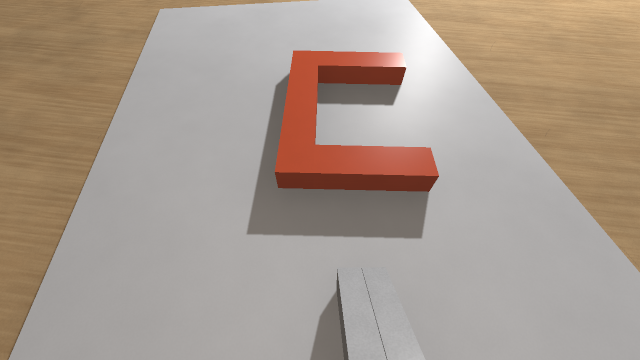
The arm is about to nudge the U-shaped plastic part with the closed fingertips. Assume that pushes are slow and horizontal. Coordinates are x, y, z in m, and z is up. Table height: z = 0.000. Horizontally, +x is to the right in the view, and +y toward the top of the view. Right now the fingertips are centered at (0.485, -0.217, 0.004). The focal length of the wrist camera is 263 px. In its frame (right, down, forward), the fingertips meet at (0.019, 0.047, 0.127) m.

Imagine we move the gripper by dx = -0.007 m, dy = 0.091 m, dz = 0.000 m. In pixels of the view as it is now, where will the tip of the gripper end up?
(338, 140)

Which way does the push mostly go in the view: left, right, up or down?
up

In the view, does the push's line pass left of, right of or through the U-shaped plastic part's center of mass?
Through it

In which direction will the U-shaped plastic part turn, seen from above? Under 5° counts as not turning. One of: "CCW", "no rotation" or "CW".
no rotation

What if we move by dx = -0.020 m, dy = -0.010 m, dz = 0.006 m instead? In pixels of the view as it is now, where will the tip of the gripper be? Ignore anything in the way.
(318, 295)

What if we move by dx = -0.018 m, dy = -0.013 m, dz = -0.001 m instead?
(323, 307)

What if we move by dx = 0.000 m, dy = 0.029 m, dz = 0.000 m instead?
(355, 222)

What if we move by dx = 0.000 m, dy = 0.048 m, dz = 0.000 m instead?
(353, 193)

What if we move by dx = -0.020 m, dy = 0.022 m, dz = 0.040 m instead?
(319, 194)

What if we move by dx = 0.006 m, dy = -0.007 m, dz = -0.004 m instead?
(373, 295)
